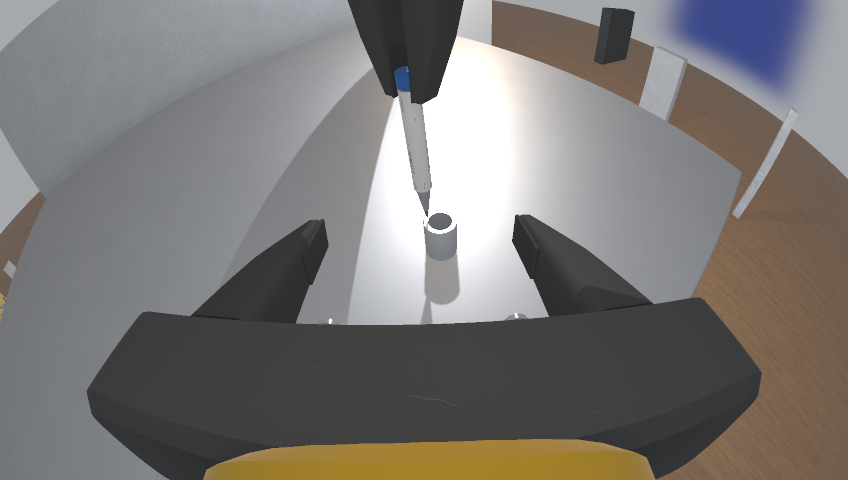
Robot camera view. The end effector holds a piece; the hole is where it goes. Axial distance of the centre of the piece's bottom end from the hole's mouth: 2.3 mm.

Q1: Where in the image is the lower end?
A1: [427, 216]
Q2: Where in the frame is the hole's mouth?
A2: [440, 221]
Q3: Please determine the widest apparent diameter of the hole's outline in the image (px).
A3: 24 px
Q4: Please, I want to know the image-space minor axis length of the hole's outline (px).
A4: 17 px
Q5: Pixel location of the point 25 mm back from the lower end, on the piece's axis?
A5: [422, 186]
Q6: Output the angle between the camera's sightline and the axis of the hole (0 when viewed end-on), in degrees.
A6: 44°
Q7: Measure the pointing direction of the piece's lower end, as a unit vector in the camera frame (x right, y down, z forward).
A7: [0.10, 0.64, 0.76]
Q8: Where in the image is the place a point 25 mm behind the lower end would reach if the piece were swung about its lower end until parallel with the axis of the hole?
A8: [424, 186]
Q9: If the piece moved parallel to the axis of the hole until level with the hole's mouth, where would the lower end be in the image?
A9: [427, 218]
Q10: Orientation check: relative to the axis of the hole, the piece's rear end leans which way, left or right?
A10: Left
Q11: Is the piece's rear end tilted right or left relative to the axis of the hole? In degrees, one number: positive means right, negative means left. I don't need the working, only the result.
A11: -2
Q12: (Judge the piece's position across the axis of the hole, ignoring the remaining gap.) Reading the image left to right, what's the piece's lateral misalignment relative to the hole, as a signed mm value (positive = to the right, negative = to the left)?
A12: -8.0 mm
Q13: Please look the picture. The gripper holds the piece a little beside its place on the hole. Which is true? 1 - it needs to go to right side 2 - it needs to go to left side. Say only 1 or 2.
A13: 1
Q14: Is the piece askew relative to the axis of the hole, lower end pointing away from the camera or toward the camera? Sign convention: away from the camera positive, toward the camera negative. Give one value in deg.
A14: 0
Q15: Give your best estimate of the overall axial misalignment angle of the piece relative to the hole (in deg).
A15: 2°
